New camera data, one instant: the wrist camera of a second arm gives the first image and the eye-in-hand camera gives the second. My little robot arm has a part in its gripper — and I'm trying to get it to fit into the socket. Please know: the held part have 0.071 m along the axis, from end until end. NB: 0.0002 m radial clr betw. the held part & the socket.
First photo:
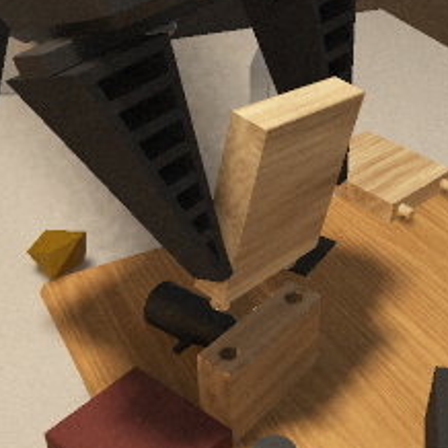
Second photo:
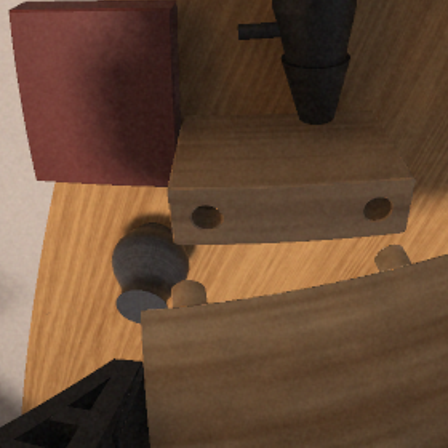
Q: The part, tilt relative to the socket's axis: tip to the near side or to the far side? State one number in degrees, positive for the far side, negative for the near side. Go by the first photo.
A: -1.4

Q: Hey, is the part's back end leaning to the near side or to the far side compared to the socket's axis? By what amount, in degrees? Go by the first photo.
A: 1.4 degrees to the far side

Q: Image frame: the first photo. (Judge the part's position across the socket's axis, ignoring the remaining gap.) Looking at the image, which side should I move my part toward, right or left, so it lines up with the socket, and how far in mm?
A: Right, 3.0 mm

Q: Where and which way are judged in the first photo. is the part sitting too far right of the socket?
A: no

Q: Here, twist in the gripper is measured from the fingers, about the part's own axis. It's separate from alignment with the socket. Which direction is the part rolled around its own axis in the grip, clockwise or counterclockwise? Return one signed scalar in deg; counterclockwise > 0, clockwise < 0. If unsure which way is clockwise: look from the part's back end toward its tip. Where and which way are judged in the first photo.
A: -1.0

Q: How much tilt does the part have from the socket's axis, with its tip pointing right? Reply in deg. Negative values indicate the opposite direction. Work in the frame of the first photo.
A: -11.8

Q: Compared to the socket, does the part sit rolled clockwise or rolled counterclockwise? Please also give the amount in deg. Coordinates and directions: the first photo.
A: 0.8 degrees counterclockwise

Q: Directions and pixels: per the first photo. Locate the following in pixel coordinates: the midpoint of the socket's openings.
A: [262, 324]

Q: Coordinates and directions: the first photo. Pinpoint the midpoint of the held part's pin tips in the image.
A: [254, 283]

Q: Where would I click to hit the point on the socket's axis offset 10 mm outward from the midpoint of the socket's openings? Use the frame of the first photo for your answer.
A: [262, 303]

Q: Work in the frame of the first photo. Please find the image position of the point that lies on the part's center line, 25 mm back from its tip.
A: [270, 225]

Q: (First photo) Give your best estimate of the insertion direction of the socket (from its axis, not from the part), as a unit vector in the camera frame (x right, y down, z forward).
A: [-0.05, 0.80, 0.59]

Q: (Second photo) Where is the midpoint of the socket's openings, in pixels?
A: [293, 215]

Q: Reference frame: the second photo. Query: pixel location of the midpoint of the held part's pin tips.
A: [292, 272]

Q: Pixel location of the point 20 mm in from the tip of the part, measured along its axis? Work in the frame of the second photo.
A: [322, 365]

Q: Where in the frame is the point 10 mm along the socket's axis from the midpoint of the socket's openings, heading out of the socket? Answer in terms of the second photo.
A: [299, 244]

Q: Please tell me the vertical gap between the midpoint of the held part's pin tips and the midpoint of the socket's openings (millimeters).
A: 19.9

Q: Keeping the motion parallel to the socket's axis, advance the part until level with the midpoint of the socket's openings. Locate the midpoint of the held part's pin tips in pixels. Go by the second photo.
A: [282, 210]

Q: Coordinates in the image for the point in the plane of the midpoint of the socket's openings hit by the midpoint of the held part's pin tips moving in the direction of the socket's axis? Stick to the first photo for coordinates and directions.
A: [254, 325]
